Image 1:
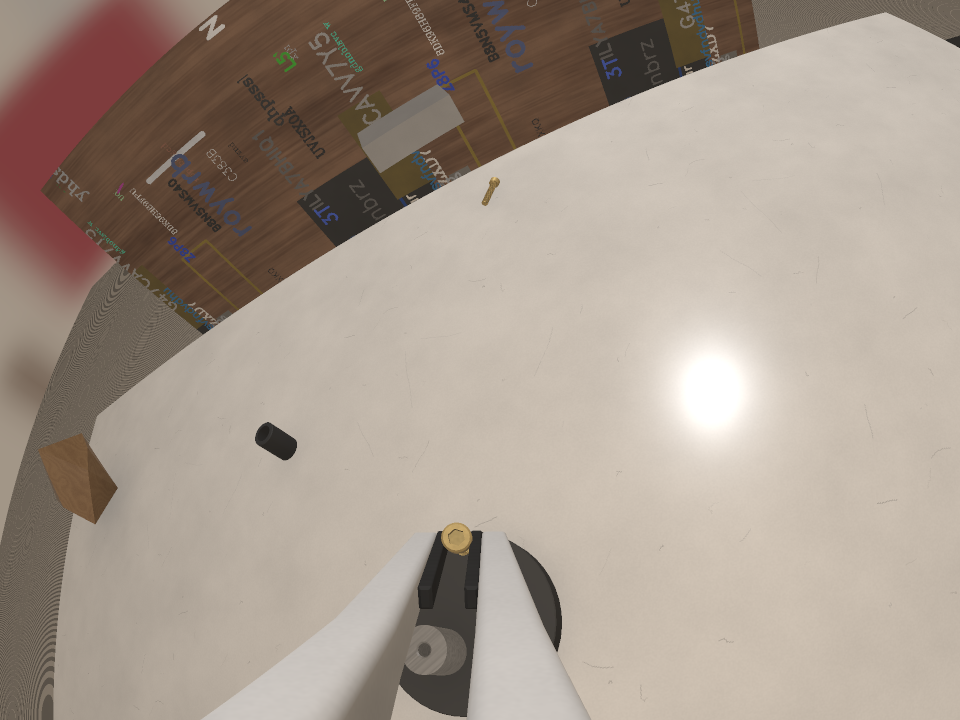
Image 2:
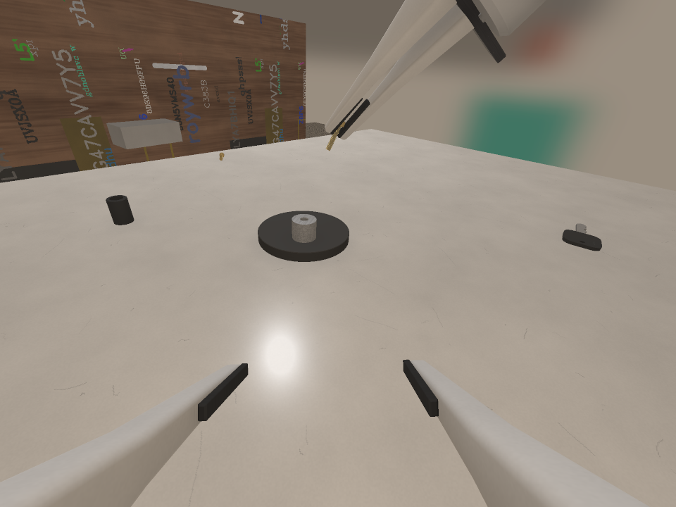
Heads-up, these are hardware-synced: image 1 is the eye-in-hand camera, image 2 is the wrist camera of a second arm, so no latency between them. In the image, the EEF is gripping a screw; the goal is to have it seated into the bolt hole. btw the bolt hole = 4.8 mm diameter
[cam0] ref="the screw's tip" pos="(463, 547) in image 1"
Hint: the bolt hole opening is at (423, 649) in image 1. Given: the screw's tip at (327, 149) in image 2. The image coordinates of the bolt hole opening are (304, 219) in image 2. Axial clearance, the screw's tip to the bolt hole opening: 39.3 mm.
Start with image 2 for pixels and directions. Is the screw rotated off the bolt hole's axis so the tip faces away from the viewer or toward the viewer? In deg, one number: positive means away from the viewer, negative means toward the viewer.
-5
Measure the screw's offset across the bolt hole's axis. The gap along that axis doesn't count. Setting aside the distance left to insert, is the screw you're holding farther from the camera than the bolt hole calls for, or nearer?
Farther
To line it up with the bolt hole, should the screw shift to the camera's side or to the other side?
the camera's side
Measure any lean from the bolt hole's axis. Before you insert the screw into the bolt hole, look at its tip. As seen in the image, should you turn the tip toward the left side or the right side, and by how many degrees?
The right side, 24 degrees
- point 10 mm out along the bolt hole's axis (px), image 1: (407, 647)
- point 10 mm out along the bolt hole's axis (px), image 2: (304, 205)
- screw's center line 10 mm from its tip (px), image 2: (333, 136)
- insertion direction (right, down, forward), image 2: [-0.06, 0.85, 0.52]
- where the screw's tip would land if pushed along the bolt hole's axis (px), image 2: (325, 199)
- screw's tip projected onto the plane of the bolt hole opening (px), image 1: (519, 574)
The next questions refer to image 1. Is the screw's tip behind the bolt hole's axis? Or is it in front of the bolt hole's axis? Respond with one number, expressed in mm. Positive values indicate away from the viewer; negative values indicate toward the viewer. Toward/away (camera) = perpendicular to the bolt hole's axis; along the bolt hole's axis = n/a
-26
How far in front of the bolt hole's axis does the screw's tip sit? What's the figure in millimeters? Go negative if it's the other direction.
26
